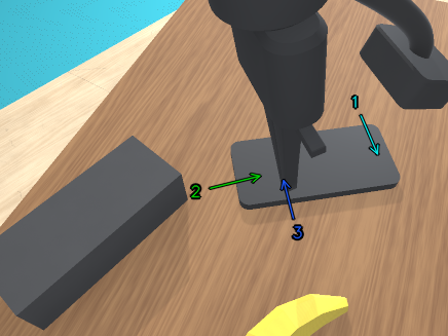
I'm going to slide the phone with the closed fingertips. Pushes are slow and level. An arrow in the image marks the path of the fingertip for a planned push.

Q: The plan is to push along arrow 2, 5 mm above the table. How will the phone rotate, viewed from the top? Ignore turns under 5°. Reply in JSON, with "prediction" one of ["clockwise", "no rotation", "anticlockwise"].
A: {"prediction": "no rotation"}
